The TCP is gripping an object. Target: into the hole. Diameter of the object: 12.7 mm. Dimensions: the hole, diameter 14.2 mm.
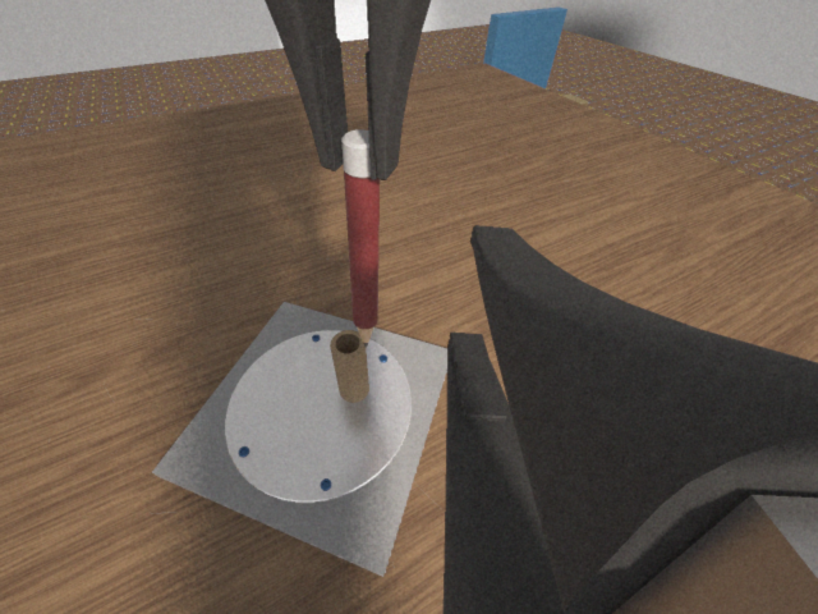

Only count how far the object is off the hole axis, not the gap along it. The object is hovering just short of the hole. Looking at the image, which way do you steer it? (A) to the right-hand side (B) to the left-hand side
B

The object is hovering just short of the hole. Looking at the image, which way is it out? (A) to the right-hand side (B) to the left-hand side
A

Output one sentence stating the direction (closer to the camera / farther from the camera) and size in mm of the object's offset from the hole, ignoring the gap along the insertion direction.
The object is 7 mm closer to the camera.

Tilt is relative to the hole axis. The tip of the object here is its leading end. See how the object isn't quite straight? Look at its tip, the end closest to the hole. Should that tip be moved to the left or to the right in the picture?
Right
